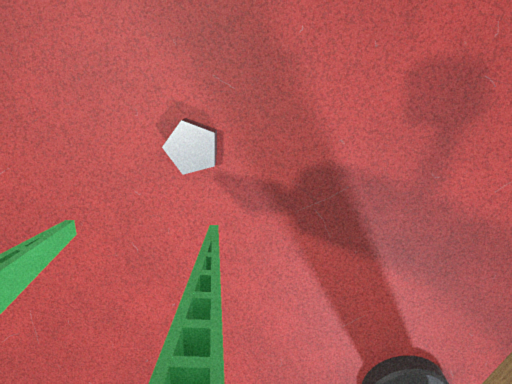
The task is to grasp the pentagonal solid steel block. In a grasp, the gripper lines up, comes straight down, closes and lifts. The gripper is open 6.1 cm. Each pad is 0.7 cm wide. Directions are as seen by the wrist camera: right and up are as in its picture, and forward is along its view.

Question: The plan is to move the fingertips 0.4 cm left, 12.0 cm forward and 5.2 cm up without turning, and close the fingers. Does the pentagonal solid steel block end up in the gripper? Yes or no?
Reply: Yes

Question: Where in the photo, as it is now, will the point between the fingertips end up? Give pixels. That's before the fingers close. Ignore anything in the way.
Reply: (187, 148)

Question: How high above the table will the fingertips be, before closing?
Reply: 1.1 cm
